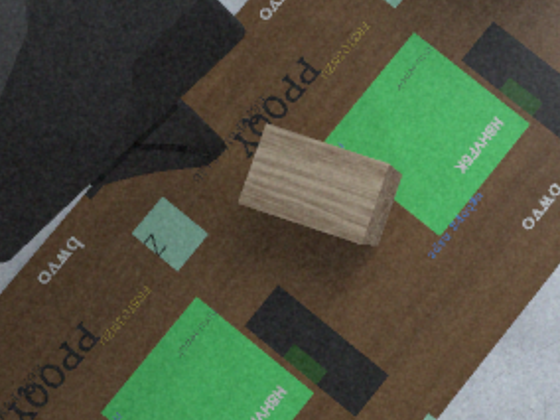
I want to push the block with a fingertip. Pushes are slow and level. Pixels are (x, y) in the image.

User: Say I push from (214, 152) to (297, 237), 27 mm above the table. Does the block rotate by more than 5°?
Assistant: Yes
